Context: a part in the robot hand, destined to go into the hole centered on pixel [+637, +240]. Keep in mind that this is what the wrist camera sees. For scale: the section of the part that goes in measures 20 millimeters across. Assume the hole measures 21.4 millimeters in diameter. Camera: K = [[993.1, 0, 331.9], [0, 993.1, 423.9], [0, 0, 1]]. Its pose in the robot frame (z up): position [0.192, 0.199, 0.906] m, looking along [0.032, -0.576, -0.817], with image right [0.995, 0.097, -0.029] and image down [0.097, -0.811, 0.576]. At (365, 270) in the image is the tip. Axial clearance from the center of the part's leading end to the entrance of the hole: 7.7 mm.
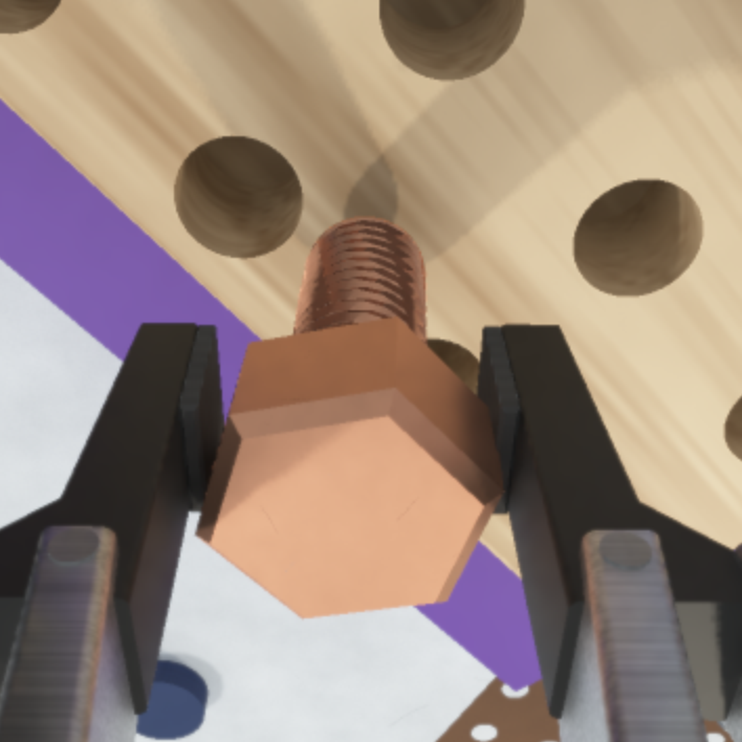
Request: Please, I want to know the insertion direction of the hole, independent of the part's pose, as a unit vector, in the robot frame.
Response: [0.00, 0.00, -1.00]

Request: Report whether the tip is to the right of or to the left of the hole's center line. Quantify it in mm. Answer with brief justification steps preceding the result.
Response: Tip at (365, 270), hole at (637, 240)
Gap along the axis ≈ 7.7 mm
Pushed straight in, it lands at (365, 249)
Its miss has a component of 266.0 px left
Scale that way ≈ 6.05 px/mm
Offset = 266.0 / 6.05 = 44.0 mm
=> left, 44.0 mm

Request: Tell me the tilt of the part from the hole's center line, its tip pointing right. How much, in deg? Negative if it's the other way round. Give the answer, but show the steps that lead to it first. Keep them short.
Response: Tip at (365, 270)
50 mm back along its center line: (349, 452)
If it were straight, that would be at (364, 453)
The difference has a component of 13.8 px left
At about 8.01 px/mm, that's 13.8 / 8.01 = 1.7 mm
Its back end leans asin(1.7 / 50) = 2° that way, so its tip points right
=> 2

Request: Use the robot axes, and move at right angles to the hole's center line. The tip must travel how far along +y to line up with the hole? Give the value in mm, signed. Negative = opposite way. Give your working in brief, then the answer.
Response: Move right ≈ 43.9 mm, along [0.91, 0.41, 0.00]
Move to the far side ≈ 12.0 mm, along [0.41, -0.91, 0.00]
y: 43.9 × 0.41 + 12.0 × -0.91 = 7.1 mm
=> 7.1
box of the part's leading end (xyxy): [310, 218, 420, 318]
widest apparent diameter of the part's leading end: 110 px
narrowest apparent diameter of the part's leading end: 99 px
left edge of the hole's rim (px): (573, 257)
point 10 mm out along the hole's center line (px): (651, 266)
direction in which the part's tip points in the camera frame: [0.07, -0.57, 0.82]
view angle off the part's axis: 26°
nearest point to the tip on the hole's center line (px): (648, 260)
